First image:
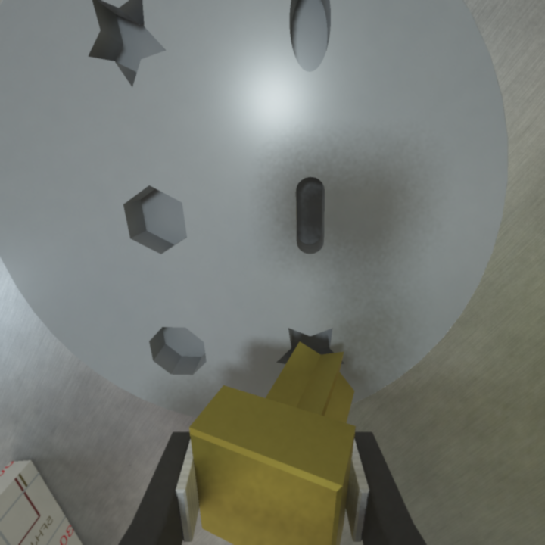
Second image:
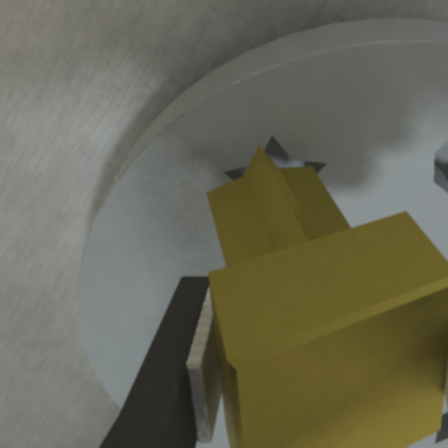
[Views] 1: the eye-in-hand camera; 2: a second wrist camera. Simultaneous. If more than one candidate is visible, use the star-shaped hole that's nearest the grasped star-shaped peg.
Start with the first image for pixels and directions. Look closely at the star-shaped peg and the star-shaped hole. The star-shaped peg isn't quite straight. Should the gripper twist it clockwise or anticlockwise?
anticlockwise
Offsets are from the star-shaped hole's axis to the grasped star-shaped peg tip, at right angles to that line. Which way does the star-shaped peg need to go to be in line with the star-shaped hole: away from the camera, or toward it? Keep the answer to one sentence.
It needs to go toward the camera.
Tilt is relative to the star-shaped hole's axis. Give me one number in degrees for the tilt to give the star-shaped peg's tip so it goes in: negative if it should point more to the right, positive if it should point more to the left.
+18°
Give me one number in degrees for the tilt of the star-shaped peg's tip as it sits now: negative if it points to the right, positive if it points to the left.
-18°
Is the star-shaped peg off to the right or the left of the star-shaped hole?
It's off to the right.
